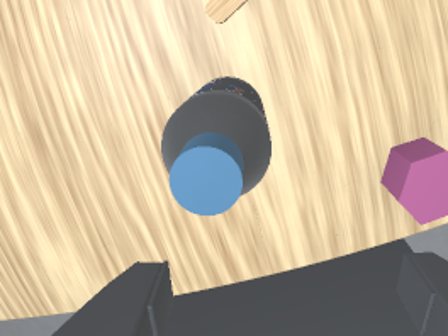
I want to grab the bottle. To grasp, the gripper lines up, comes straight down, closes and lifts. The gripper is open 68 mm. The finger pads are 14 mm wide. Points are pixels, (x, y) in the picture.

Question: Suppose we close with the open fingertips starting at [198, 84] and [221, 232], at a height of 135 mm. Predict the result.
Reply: It's held firmly, and lifts cleanly.
